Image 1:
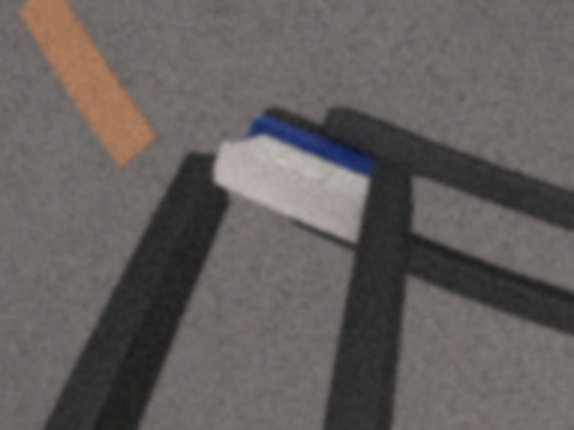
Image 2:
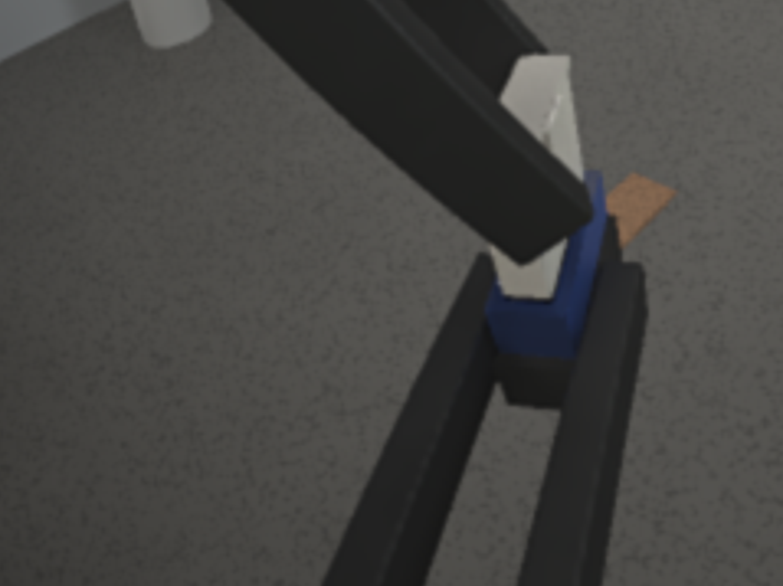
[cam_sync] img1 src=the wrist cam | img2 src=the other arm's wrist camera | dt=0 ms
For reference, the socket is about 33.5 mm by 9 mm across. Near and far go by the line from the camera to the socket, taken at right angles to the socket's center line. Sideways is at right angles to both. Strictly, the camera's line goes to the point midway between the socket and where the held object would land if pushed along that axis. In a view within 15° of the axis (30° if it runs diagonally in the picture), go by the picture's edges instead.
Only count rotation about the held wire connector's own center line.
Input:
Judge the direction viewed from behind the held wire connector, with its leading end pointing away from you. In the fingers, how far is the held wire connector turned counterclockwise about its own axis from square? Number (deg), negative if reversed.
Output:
-21
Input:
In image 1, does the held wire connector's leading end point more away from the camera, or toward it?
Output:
Away
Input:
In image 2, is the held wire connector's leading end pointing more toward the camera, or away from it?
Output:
Away
